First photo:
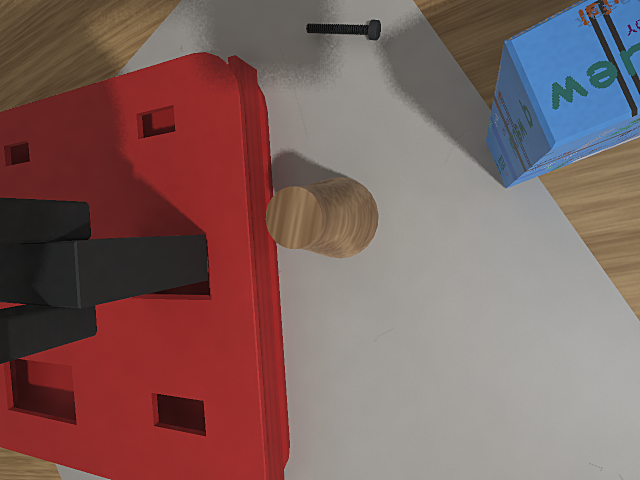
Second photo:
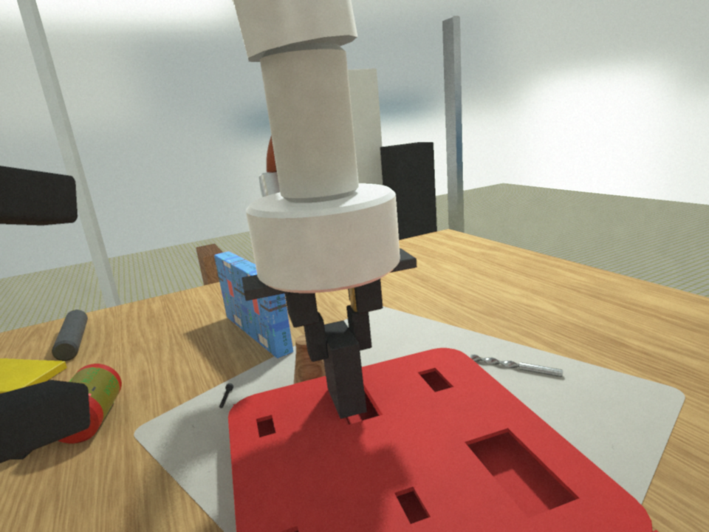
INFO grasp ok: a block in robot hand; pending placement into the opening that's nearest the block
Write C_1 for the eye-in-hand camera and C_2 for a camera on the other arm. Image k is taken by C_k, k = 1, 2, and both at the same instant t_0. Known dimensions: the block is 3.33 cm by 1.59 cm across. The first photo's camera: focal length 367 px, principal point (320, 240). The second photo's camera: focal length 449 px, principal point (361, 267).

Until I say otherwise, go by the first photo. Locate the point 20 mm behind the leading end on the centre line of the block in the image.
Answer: (122, 263)

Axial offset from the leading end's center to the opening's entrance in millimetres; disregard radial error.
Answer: 0 mm

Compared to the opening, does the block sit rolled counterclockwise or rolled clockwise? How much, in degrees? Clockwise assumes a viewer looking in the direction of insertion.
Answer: 1° clockwise

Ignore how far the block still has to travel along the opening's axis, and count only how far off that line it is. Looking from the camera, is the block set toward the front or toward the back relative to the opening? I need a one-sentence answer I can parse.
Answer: It is set toward the front.

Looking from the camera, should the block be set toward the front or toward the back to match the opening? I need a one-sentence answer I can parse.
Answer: It should be set toward the back.

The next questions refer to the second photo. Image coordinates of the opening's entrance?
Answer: (354, 401)

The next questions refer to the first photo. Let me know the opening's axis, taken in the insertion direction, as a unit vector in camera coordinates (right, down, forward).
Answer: [0.38, -0.05, 0.92]

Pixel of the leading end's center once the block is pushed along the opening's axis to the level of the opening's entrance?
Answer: (172, 257)

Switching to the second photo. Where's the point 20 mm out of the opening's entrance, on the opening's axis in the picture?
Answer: (351, 372)

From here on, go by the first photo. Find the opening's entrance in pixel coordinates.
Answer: (166, 270)

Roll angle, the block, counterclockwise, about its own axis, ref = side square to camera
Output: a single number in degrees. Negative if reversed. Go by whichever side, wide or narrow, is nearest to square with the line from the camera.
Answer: -5

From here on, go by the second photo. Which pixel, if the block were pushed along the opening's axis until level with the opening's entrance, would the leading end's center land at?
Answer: (346, 400)

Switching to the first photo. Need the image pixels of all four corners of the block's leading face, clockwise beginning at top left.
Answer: (137, 237), (205, 235), (207, 278), (140, 277)

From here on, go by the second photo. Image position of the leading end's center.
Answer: (346, 400)

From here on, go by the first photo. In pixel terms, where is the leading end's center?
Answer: (171, 257)

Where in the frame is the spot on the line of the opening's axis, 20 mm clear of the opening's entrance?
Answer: (118, 278)

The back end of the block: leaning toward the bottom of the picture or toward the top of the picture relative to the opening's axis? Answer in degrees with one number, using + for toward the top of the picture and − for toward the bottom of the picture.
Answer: 0
